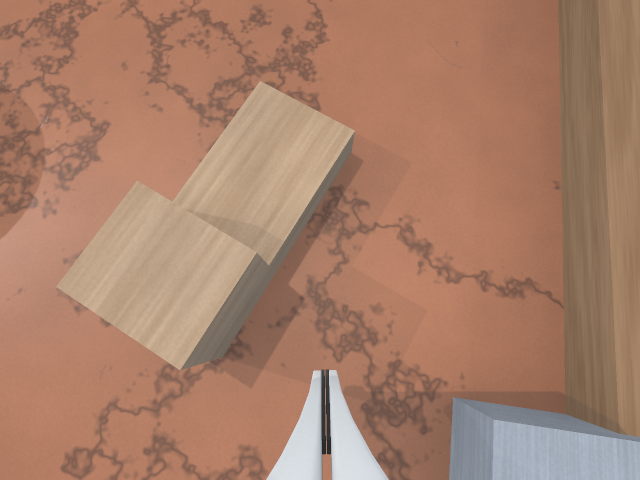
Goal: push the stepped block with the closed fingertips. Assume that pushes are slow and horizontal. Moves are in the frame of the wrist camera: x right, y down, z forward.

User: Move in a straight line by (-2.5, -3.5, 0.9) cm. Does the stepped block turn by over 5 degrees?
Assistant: No
